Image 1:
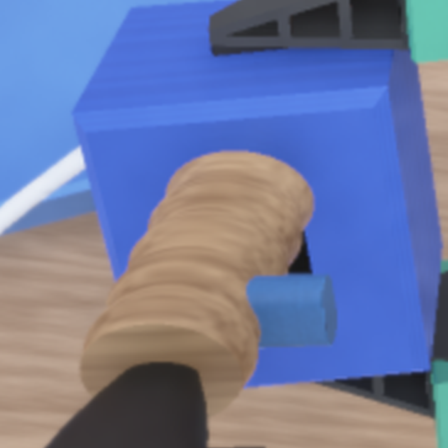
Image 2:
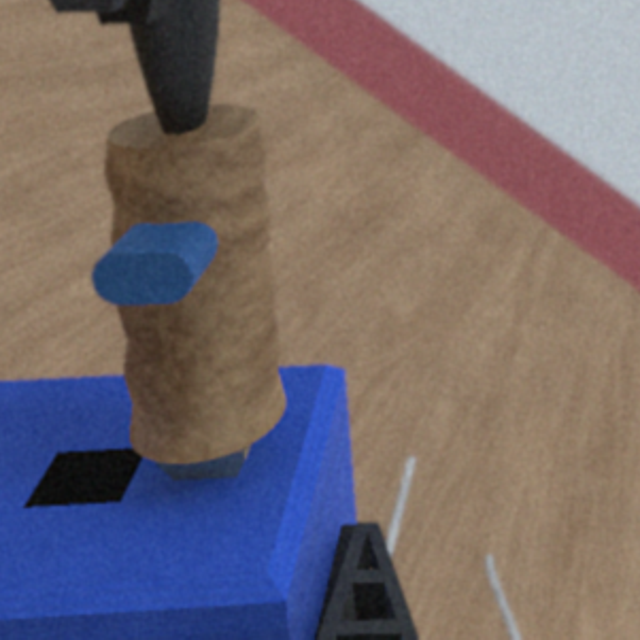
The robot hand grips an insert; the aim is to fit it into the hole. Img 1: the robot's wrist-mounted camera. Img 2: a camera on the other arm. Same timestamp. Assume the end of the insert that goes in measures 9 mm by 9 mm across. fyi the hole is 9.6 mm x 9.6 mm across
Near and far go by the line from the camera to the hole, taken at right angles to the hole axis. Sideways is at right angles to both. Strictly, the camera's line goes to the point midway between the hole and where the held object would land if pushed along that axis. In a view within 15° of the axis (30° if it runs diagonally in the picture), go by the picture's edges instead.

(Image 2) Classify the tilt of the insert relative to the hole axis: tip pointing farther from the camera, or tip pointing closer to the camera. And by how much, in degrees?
closer, 4°

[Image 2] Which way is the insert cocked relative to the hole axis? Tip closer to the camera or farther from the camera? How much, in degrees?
closer, 4°

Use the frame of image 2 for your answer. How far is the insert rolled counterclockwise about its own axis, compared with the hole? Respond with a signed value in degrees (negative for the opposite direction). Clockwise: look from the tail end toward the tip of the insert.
-1

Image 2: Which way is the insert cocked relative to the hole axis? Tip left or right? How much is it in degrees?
left, 1°

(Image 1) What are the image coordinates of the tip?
[251, 176]

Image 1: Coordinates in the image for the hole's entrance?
[272, 252]

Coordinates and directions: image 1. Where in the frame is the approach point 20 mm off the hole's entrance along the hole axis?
[244, 355]

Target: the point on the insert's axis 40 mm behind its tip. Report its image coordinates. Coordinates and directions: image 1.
[150, 398]

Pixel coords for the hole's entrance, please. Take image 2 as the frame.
[87, 476]

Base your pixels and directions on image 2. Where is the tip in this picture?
[213, 462]

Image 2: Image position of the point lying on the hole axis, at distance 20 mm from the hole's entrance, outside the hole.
[63, 300]

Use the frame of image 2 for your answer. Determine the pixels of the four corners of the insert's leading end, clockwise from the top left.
[191, 448], [251, 445], [237, 477], [174, 480]

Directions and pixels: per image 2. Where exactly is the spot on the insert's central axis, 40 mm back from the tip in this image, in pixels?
[182, 90]

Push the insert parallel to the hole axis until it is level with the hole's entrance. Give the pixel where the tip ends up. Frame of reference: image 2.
[213, 465]

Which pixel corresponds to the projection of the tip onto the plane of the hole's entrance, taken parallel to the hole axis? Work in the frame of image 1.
[251, 175]

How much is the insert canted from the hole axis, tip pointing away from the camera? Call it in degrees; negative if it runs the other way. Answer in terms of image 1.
-2

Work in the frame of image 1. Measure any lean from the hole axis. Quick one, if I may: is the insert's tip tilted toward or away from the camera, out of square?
Toward

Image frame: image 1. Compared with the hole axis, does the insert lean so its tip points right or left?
right

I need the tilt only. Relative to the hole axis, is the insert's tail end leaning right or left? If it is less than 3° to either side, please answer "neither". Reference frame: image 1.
left

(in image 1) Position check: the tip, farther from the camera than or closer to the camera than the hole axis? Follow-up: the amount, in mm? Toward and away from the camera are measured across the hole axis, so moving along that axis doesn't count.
closer, 11.5 mm

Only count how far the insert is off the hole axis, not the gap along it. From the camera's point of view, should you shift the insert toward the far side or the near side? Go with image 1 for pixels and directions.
The far side
